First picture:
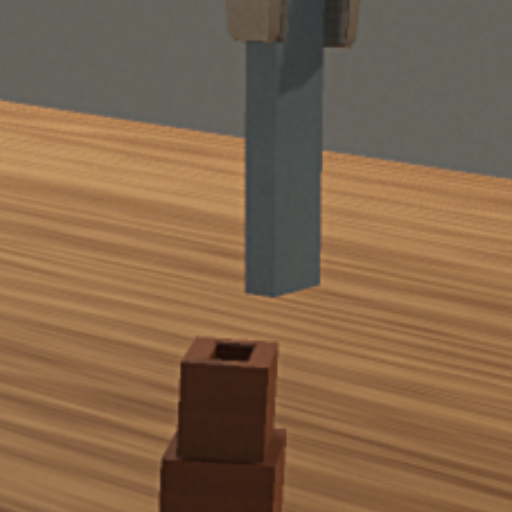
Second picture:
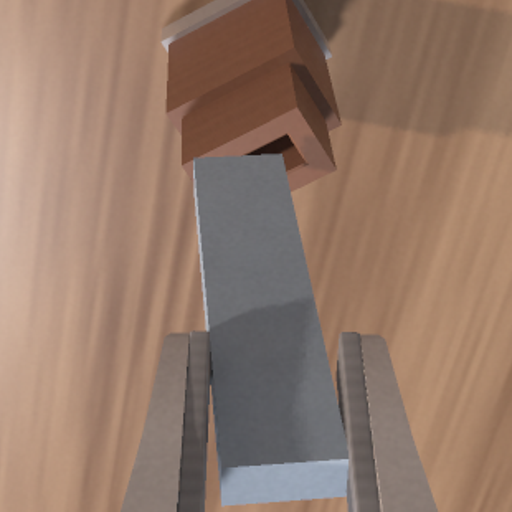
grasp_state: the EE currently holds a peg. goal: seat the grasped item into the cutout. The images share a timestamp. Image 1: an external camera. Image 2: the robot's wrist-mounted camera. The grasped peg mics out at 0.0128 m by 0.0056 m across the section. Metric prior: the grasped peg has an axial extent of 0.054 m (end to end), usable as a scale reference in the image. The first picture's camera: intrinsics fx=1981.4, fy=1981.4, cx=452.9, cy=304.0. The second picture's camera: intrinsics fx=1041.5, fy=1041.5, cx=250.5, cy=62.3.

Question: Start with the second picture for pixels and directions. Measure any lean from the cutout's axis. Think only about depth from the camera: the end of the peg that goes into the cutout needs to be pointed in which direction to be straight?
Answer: Away from the camera

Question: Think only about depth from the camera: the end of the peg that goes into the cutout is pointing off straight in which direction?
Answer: Toward the camera

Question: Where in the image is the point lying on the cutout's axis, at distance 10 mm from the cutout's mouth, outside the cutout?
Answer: (263, 205)

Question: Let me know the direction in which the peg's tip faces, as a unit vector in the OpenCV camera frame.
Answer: [-0.10, -0.49, 0.87]

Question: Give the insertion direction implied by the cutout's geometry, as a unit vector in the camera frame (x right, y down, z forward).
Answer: [-0.05, -0.47, 0.88]

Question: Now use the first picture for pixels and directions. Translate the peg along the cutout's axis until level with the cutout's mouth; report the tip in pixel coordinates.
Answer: (278, 354)

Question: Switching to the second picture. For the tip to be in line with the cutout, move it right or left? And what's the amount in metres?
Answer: 0.0033 m right

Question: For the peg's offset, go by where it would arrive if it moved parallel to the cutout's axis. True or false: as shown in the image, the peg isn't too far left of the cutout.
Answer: False

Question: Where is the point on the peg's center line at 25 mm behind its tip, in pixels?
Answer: (255, 287)

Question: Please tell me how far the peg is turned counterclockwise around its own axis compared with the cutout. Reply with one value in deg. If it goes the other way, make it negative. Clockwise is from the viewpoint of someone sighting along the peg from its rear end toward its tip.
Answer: -30

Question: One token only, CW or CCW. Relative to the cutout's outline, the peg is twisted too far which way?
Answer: CW

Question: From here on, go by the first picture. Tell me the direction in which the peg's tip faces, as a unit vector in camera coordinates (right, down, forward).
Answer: [-0.03, 0.98, 0.20]

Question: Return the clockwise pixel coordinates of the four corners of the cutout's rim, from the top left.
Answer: (216, 342), (254, 344), (247, 361), (207, 358)

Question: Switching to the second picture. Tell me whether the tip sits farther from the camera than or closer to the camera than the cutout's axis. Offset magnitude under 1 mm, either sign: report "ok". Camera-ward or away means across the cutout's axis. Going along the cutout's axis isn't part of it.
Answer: closer

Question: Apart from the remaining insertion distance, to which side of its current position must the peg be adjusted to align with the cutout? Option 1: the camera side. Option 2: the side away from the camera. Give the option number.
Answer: 2

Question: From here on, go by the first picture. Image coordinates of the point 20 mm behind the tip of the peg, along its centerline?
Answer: (284, 161)

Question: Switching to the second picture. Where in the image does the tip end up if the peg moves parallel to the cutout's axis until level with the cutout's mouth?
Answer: (235, 133)

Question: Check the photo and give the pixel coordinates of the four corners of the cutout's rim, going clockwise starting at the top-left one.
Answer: (212, 172), (287, 135), (305, 163), (232, 199)

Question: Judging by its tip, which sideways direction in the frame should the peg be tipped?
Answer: Right

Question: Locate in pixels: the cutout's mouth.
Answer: (259, 167)

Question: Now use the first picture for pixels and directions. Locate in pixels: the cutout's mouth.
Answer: (231, 351)

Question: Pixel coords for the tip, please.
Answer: (282, 289)

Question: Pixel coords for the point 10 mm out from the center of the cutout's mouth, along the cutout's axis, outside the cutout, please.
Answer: (234, 288)

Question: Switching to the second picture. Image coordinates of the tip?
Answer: (237, 171)

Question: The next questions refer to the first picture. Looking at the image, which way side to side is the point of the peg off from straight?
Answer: Right

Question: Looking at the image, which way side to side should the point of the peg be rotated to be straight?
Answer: Left
